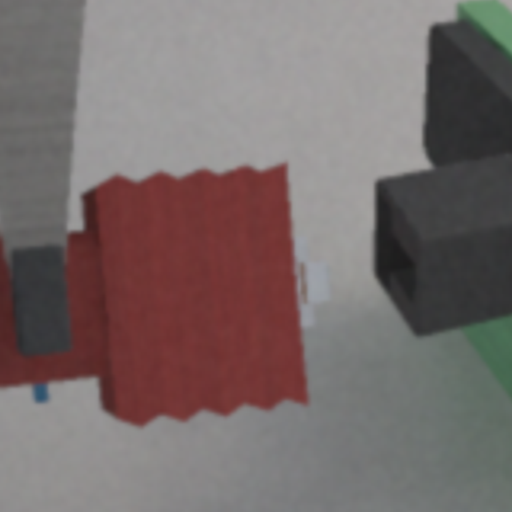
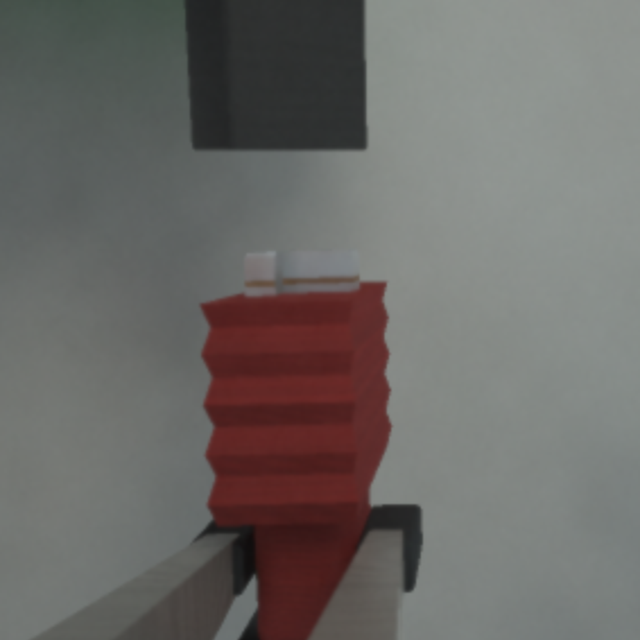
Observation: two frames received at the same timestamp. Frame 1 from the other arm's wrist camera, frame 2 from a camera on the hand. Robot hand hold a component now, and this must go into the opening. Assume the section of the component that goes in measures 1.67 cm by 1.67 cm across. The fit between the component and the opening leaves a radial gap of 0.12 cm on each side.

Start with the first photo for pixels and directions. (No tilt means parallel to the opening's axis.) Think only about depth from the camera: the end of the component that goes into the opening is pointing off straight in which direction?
Away from the camera

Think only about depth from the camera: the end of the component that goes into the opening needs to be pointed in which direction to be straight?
Toward the camera

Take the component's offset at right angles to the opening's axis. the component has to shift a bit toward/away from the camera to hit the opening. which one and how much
away, 4.2 mm

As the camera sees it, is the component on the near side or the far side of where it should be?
the near side

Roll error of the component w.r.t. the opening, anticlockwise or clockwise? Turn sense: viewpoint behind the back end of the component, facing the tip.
Anticlockwise

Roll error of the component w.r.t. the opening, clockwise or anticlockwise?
Anticlockwise

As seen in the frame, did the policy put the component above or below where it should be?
Below

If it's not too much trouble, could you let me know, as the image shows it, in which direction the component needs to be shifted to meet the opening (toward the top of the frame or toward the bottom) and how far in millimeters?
Toward the top of the frame, 1.0 mm

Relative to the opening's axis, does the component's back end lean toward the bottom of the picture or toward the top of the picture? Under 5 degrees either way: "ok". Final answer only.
Up

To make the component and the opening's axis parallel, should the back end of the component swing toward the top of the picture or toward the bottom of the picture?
Down
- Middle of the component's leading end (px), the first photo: (316, 280)
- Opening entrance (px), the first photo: (395, 258)
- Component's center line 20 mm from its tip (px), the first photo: (209, 291)
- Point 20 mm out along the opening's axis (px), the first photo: (294, 280)
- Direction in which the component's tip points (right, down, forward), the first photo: [0.89, -0.10, 0.44]
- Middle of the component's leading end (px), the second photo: (307, 250)
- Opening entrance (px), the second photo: (278, 150)
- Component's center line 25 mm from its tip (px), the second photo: (312, 394)
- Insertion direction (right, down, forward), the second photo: [0.00, -0.99, -0.14]
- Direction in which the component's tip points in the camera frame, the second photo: [-0.03, -1.00, -0.03]
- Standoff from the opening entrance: 17.2 mm
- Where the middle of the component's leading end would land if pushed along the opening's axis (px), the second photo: (304, 150)
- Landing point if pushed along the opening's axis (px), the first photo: (403, 261)
